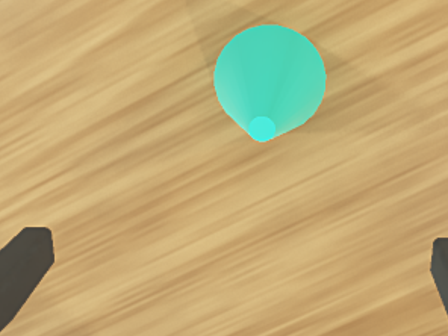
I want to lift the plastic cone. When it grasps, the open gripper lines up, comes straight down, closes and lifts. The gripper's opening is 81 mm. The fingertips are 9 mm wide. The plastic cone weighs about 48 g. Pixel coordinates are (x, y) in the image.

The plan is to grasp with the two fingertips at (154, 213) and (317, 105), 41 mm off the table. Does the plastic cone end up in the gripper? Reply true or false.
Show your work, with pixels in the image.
Way in: clear.
The fingers overlap it by 20 mm from their tips.
They only catch its edge, so the first finger pushes it aside.
Answer: false
